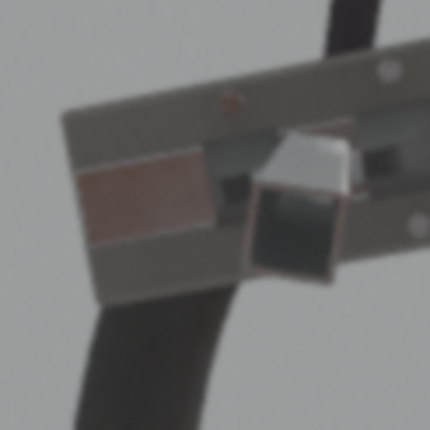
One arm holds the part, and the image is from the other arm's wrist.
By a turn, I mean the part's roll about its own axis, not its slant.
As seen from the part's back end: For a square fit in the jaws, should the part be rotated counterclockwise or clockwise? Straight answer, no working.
Clockwise
